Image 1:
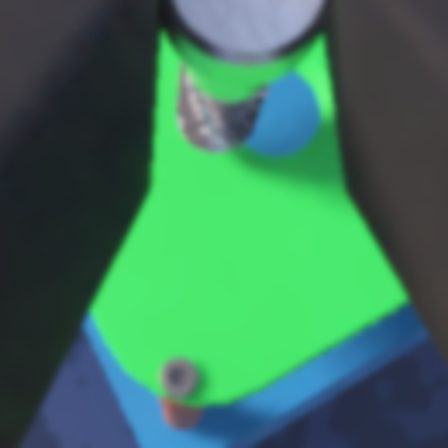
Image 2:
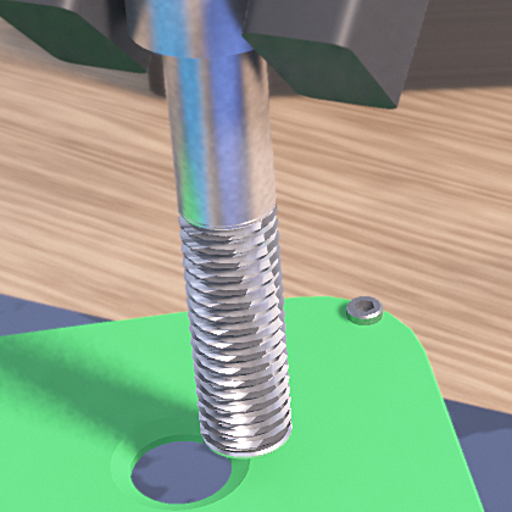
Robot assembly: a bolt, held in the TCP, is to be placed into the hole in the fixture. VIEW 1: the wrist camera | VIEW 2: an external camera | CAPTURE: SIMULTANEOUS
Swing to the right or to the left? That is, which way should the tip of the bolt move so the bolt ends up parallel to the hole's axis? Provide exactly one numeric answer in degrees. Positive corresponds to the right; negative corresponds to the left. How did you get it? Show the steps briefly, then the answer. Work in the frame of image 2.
Tip at [246, 432]
30 mm back along its center line: [225, 188]
If it were straight, that would be at [231, 199]
The difference has a component of 4.3 px to the left
At about 10.3 px/mm, that's 4.3 / 10.3 = 0.4 mm
Its back end leans asin(0.4 / 30) = 1° that way, so its tip points to the right
Answer: -1

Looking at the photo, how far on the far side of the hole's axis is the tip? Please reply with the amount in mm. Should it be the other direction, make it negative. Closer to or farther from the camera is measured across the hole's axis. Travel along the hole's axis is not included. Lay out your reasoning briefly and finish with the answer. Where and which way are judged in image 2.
Image 2: tip at [246, 432], hole at [180, 461]
Image 1: tip at [216, 112], hole at [275, 107]
Let g be the gap along the axis, d the offset away from image 2's camera, and s the offset to the right in image 2
s ≈ 7.3 mm
In image 2 it looks 2.4 mm out along the axis: 0.74 g + 0.67 d - 0.02 s = 2.4
In image 1 it looks -1.6 mm out along the axis: 0.27 g - 0.81 d - 0.53 s = -1.6
Solving: g = 4.6 mm, d = -1.3 mm
Answer: -1.3

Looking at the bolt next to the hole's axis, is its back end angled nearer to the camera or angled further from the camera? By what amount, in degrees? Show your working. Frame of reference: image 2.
Tip at [246, 432]
30 mm back along its center line: [225, 188]
If it were straight, that would be at [231, 199]
The difference has a component of 12.4 px further from the camera
At about 5.8 px/mm, that's 12.4 / 5.8 = 2.1 mm
Its back end leans asin(2.1 / 30) = 4° that way, so its tip points nearer to the camera
Answer: Further, 4 degrees
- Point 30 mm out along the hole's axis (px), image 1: [286, 29]
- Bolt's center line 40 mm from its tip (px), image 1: [236, 23]
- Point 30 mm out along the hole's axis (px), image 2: [158, 236]
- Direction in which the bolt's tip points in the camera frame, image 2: [0.08, 0.83, 0.54]
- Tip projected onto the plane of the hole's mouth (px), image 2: [248, 464]
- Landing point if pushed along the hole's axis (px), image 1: [216, 122]
